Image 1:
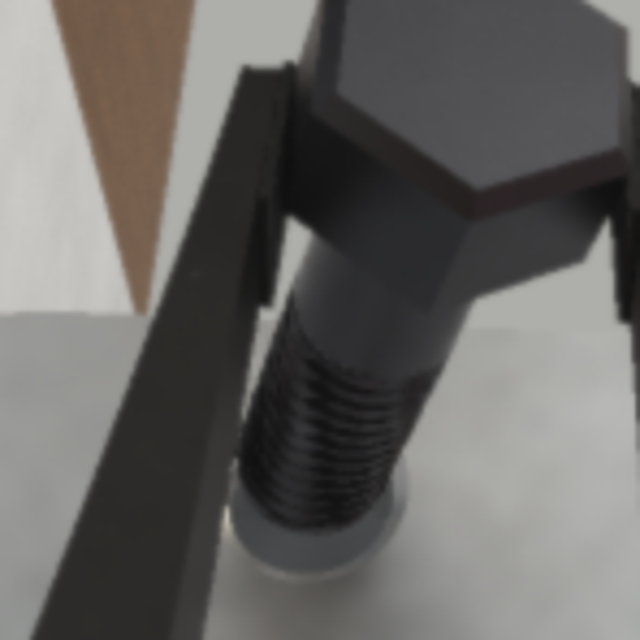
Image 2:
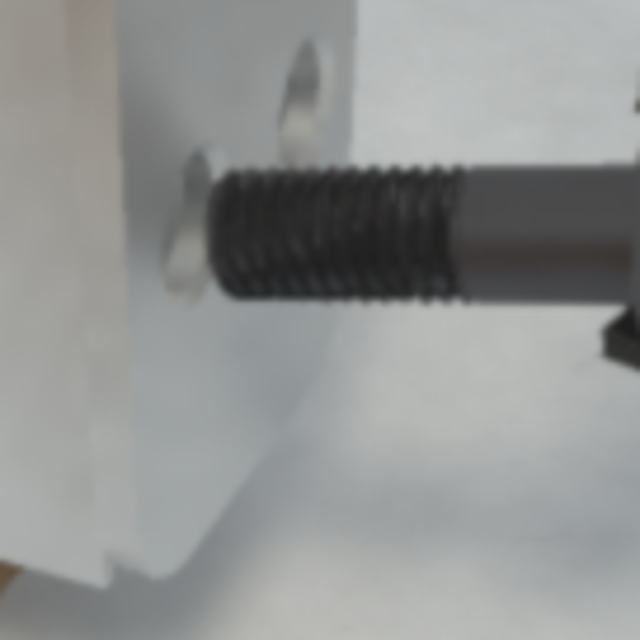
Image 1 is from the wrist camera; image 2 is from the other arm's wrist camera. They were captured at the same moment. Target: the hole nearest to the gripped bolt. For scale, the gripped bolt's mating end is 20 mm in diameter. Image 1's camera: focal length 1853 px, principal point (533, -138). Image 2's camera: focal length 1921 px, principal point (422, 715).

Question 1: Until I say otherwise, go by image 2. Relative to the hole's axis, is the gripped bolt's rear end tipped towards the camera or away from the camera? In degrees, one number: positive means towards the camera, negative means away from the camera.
6
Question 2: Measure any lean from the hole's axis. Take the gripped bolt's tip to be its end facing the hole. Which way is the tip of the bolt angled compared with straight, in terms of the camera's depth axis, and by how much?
Away from the camera, 6°
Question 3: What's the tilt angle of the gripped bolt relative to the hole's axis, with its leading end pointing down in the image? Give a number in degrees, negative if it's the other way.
12
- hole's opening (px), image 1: (309, 486)
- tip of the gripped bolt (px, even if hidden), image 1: (310, 463)
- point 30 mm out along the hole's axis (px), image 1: (304, 357)
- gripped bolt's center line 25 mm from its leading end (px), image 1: (353, 362)
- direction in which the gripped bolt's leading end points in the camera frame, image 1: [-0.28, 0.69, 0.67]
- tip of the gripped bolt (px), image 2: (231, 234)
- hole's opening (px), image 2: (197, 227)
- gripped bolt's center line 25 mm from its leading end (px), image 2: (388, 235)
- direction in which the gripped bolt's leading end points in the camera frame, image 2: [-0.94, -0.08, 0.33]
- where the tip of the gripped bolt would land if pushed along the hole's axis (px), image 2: (197, 226)
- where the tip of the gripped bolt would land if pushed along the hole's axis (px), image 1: (311, 485)
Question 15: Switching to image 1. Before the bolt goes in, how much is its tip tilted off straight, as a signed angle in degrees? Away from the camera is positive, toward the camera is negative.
+3°
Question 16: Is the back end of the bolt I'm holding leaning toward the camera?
Yes.
